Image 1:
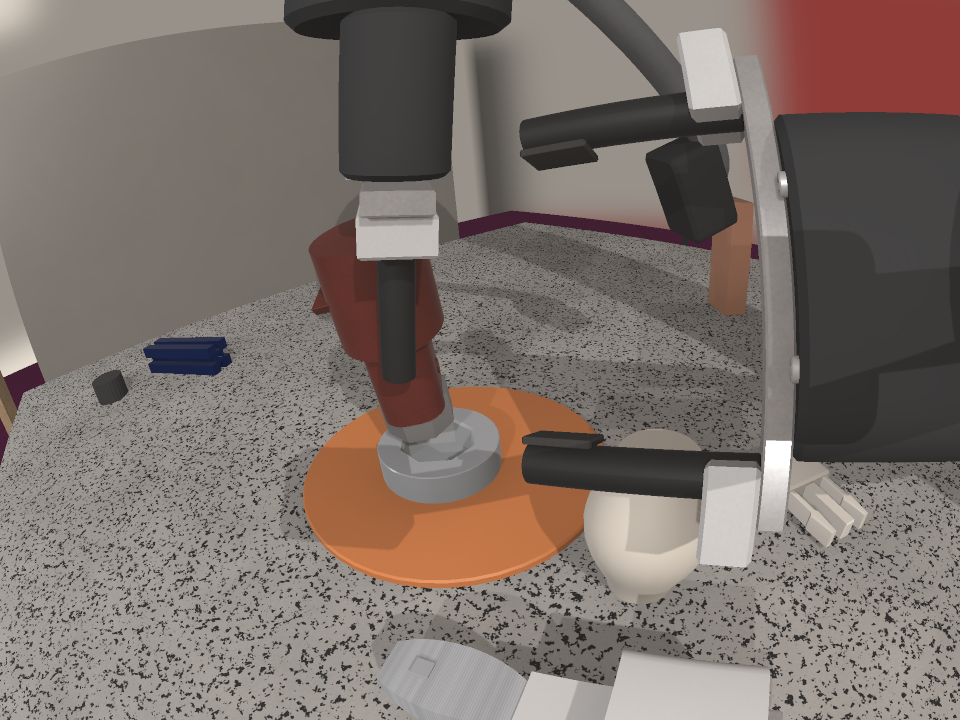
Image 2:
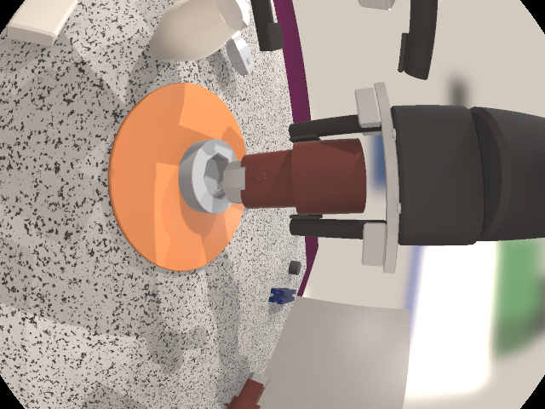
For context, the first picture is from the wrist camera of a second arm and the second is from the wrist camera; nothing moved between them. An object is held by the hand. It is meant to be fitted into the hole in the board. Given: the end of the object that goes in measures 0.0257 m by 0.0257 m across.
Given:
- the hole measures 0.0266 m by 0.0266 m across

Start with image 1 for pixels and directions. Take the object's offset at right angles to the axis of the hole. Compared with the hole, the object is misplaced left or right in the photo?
Left

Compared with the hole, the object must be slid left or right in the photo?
Right

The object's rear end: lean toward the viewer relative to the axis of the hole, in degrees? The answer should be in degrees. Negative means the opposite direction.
6

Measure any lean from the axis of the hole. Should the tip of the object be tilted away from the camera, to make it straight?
No

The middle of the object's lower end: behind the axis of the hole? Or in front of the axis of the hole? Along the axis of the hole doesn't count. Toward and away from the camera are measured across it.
Behind

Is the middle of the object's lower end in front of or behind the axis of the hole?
Behind

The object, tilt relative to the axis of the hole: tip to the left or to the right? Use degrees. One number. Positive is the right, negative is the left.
7

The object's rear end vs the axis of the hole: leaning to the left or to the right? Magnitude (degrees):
Left, 7°
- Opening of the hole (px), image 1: (437, 439)
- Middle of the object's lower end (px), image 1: (421, 420)
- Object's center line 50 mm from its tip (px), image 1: (386, 308)
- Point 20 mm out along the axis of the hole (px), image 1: (430, 395)
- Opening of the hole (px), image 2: (219, 176)
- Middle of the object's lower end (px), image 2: (232, 183)
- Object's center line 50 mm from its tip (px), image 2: (311, 177)
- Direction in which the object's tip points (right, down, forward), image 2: [-0.96, 0.04, 0.28]
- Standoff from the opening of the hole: 7.4 mm
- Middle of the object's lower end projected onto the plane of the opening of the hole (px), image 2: (223, 183)
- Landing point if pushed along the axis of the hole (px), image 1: (424, 435)

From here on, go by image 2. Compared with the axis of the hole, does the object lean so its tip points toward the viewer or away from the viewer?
Toward
